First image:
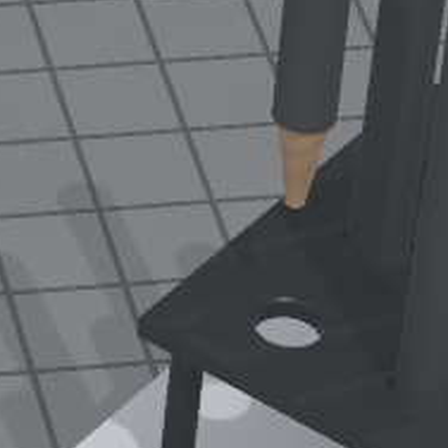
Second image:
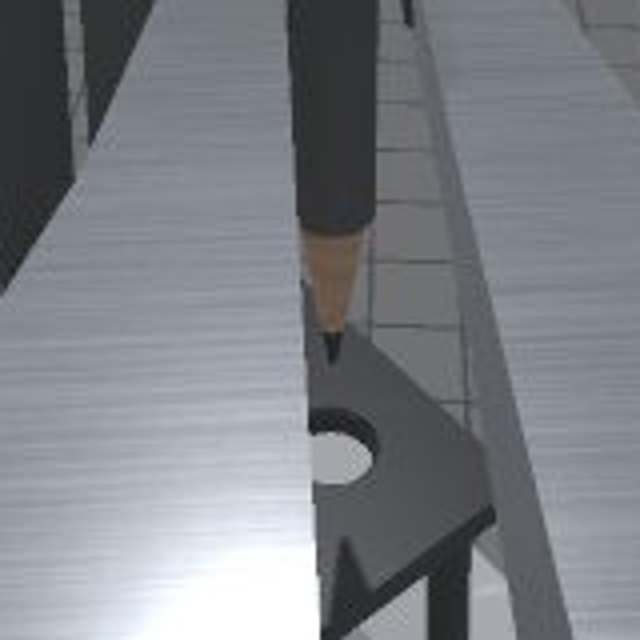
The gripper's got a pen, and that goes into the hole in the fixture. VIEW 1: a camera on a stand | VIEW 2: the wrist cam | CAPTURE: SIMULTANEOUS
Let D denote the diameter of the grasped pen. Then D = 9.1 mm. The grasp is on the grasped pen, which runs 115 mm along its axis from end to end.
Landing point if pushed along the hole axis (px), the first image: [281, 309]
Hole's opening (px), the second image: [331, 444]
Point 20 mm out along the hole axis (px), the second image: [330, 300]
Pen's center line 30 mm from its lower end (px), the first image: [310, 58]
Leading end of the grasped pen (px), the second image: [333, 360]
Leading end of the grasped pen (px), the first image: [291, 231]
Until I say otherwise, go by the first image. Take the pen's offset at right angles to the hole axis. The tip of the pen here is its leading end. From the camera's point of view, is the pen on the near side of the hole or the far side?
The far side.
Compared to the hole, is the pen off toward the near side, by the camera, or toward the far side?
Toward the far side, 2.5 mm.
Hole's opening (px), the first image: [289, 321]
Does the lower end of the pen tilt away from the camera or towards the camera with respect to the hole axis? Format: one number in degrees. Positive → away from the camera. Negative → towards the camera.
-1
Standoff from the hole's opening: 14.5 mm
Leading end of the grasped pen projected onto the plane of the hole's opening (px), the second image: [333, 465]
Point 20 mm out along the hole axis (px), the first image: [303, 212]
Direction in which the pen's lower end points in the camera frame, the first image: [0.00, 0.83, 0.56]
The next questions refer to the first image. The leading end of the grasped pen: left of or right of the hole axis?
Left
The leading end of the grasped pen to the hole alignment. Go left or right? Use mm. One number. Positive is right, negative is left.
1.3
